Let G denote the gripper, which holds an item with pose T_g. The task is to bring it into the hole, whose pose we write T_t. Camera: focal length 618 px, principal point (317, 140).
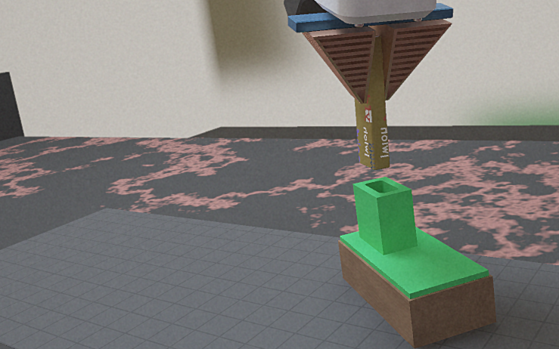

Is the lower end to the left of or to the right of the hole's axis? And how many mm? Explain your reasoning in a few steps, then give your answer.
Lower end at (374, 165), hole at (381, 186)
Gap along the axis ≈ 16.7 mm
Pushed straight in, it lands at (377, 191)
Its miss has a component of 4.3 px left
Scale that way ≈ 1.64 px/mm
Offset = 4.3 / 1.64 = 2.6 mm
Answer: 2.6 mm left
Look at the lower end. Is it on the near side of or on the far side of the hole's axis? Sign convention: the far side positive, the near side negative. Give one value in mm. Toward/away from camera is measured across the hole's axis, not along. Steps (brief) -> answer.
Lower end at (374, 165), hole at (381, 186)
Gap along the axis ≈ 16.7 mm
Pushed straight in, it lands at (377, 191)
Its miss has a component of 4.5 px to the near side
Scale that way ≈ 0.48 px/mm
Offset = 4.5 / 0.48 = 9.4 mm
Answer: -9.4
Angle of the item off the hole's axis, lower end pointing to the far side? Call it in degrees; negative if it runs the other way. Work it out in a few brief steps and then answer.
If it were straight, the item would be seen about 75° from end-on
It's seen about 77° from end-on
Its upper end leans 77 - 75 = 2° to the far side, so its lower end points to the near side
Answer: -2
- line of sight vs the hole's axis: 73 degrees
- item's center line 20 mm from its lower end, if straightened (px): (370, 132)
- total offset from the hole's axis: 9.8 mm
